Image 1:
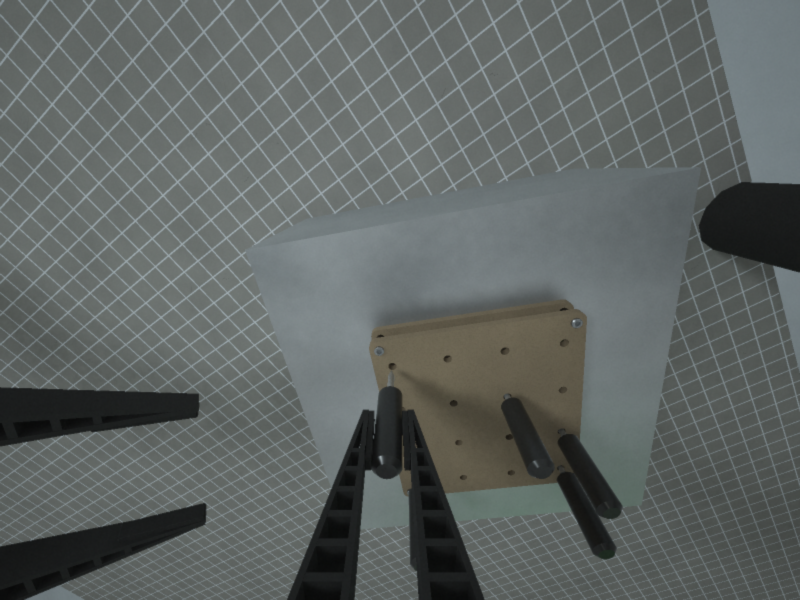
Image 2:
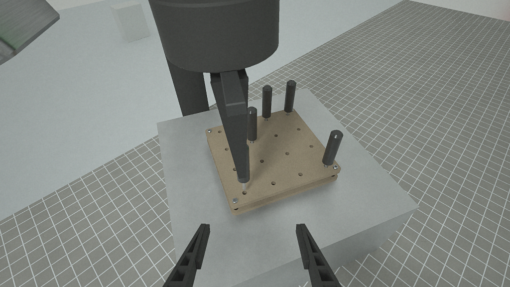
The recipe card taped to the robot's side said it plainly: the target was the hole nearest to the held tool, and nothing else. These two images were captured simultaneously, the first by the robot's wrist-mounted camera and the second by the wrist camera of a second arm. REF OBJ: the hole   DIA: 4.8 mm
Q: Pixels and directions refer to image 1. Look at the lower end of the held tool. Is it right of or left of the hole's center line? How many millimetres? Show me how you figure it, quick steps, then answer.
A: Leading end at [391, 370], hole at [392, 366]
Gap along the axis ≈ 4.1 mm
Pushed straight in, it lands at [391, 366]
Its miss has a component of 0.7 px left
Scale that way ≈ 1.77 px/mm
Offset = 0.7 / 1.77 = 0.4 mm
Answer: Left, 0.4 mm
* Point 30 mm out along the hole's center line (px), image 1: [390, 402]
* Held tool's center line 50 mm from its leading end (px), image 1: [388, 441]
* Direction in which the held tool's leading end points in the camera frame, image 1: [0.03, -0.39, 0.92]
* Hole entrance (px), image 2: [244, 192]
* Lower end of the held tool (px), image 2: [244, 190]
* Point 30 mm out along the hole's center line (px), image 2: [243, 174]
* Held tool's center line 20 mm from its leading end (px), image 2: [243, 178]
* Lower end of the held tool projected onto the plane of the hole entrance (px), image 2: [244, 193]
